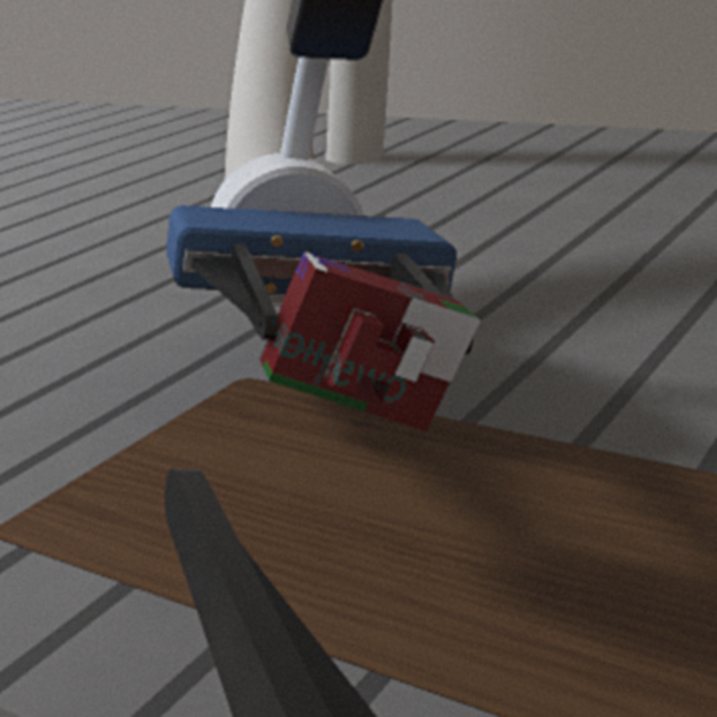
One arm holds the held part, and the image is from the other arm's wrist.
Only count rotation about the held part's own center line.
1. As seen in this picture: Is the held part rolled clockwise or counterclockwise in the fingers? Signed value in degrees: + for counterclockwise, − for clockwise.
-14
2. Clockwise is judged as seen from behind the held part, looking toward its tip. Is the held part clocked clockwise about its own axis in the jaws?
No
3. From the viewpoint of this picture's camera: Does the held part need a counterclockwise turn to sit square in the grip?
Yes
